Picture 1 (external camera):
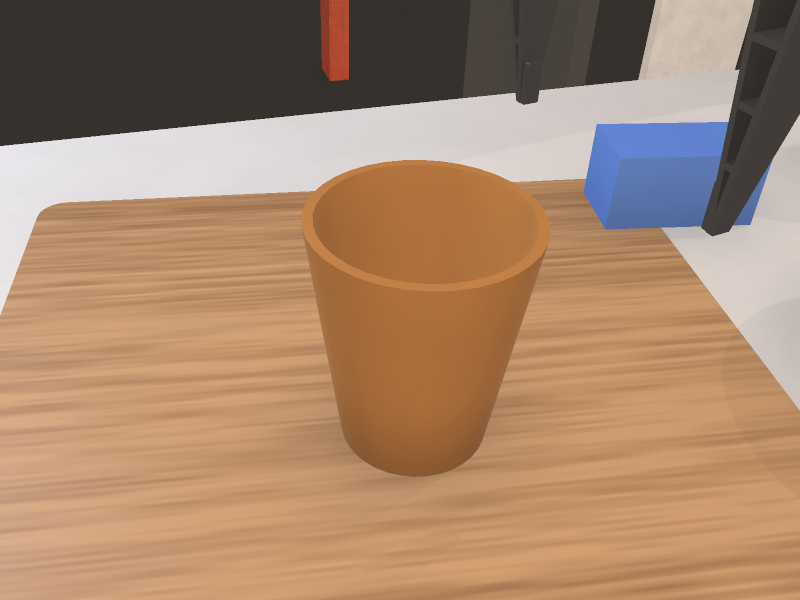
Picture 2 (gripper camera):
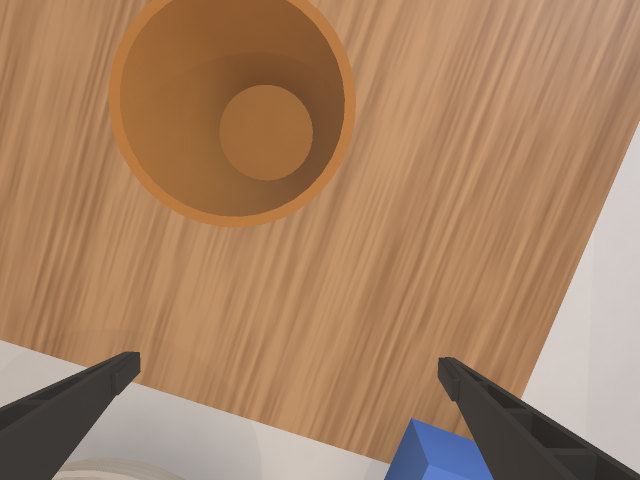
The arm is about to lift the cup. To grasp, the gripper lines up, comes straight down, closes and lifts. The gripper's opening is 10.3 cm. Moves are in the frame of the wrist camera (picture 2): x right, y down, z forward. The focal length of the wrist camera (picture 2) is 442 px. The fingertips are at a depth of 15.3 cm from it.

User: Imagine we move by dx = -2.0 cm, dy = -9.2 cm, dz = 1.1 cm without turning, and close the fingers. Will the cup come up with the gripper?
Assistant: Yes.

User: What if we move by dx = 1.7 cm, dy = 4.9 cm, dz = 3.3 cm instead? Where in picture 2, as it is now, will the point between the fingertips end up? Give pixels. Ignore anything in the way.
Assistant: [334, 458]

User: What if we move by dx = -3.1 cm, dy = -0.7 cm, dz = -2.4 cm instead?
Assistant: [176, 365]

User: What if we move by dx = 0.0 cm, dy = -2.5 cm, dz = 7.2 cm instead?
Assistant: [299, 274]
